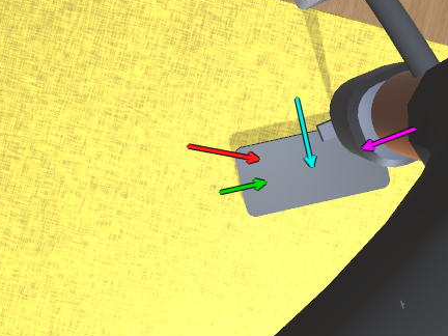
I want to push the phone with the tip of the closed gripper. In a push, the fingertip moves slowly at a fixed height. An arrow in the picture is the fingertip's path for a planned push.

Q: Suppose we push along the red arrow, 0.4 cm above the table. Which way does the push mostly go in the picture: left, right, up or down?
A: right

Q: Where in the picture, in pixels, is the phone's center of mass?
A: (311, 167)

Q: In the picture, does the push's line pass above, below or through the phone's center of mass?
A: Through it

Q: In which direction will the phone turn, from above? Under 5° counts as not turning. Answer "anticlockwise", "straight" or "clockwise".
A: straight
